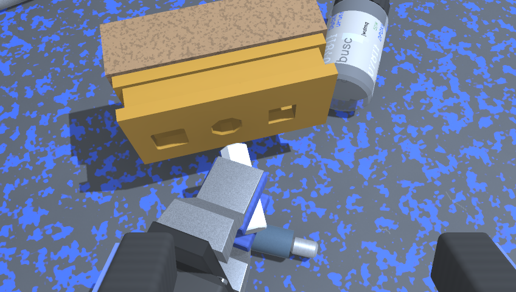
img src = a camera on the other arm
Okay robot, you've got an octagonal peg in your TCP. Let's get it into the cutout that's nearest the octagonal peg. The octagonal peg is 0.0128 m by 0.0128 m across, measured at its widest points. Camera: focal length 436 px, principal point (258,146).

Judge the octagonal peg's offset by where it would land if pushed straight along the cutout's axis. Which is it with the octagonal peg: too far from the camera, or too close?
Too far from the camera, 6 mm.
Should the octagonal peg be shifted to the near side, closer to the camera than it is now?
Yes
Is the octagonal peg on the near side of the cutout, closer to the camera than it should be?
No
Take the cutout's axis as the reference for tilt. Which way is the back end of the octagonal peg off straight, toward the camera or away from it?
Away from the camera, by 5°.
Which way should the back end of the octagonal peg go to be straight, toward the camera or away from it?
Toward the camera, by 5°.
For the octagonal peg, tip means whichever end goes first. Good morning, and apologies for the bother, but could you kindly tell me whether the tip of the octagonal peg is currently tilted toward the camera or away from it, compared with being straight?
Toward
